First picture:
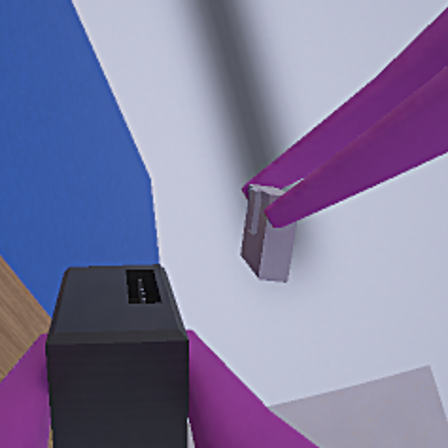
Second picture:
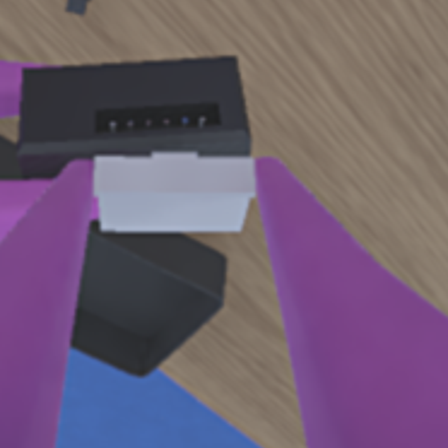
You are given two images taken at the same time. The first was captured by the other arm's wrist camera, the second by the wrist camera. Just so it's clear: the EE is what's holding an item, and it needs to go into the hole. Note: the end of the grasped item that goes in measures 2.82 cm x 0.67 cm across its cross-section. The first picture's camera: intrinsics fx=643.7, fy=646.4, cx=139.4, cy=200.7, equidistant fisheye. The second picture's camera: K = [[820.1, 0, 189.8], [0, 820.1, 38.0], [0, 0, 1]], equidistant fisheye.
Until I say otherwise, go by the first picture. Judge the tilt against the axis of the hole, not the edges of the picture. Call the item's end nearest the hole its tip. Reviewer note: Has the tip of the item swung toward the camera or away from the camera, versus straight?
The tip has swung 4° toward the camera.

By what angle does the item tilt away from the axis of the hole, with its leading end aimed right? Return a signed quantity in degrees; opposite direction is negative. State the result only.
-8

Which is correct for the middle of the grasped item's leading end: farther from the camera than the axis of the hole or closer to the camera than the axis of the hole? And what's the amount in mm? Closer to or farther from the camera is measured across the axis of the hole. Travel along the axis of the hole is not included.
5.0 mm farther

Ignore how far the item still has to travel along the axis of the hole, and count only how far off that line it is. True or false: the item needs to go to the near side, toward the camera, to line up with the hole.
True
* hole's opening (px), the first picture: (142, 285)
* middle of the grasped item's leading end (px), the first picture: (261, 268)
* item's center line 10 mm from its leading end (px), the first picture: (268, 227)
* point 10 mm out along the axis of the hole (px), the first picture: (141, 243)
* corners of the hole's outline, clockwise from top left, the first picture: (125, 269), (153, 269), (162, 302), (129, 304)
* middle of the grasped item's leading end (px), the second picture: (170, 216)
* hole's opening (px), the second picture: (157, 117)
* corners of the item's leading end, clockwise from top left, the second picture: (102, 201), (238, 202), (240, 231), (101, 230)
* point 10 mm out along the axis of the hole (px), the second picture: (156, 88)
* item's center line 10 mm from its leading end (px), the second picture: (172, 195)
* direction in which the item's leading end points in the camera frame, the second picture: [-0.06, 0.60, 0.80]
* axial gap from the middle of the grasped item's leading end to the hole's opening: 2.6 mm
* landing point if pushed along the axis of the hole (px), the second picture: (171, 223)
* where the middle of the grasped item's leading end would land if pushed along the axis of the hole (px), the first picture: (261, 279)

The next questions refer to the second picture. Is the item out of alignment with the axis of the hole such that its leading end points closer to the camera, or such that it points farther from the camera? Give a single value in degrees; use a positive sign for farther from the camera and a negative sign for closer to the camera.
8

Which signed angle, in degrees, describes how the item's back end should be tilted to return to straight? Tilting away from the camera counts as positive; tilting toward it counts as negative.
+8°
